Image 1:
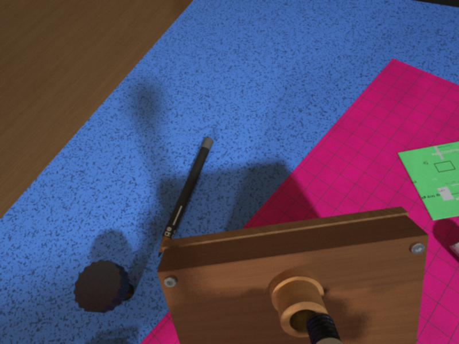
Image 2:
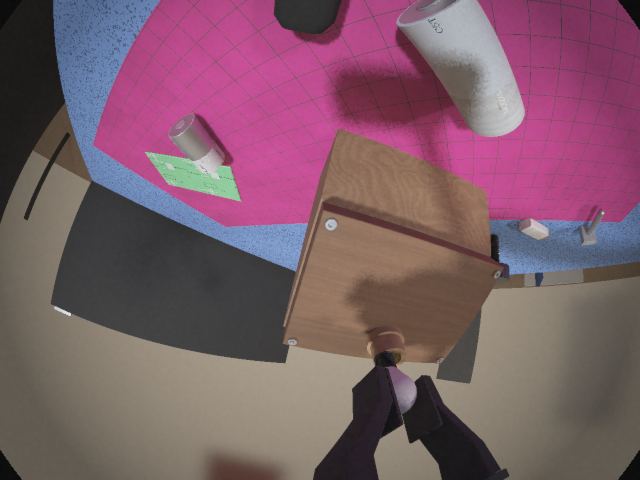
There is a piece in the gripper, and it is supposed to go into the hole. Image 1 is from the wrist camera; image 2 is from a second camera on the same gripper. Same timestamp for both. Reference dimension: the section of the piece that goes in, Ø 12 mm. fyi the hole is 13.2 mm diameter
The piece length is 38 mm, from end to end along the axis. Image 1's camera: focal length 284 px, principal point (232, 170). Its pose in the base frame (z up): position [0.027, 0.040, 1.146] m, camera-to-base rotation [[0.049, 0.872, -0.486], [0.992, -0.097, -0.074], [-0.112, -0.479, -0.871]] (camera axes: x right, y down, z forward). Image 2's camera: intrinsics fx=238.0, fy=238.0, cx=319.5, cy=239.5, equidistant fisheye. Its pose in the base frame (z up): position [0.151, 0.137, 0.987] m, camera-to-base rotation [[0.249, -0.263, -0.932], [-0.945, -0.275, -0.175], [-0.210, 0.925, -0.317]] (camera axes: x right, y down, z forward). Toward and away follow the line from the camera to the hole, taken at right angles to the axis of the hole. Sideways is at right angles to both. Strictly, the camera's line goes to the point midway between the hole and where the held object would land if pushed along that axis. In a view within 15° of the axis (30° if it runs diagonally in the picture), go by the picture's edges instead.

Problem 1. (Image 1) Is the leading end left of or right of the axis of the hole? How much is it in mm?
5.7 mm right
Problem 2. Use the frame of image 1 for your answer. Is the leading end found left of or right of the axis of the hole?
right
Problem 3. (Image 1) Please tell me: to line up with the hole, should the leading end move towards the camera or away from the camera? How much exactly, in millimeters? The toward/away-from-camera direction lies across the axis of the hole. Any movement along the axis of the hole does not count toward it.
2.9 mm towards
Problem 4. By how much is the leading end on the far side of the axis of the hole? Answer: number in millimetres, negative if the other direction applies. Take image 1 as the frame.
2.9
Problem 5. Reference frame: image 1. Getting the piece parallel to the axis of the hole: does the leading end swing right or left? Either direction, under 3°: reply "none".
none
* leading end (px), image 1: (319, 322)
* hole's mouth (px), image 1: (304, 320)
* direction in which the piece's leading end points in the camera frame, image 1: [-0.01, -0.37, 0.93]
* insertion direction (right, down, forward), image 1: [-0.01, -0.37, 0.93]
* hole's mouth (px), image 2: (390, 360)
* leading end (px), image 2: (383, 357)
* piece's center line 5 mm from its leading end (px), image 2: (385, 363)
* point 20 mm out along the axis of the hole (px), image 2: (398, 386)
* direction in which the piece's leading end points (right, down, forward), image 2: [-0.01, -0.37, 0.93]
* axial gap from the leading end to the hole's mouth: 0.1 mm
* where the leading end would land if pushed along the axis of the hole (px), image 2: (383, 357)
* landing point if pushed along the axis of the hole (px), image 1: (319, 322)
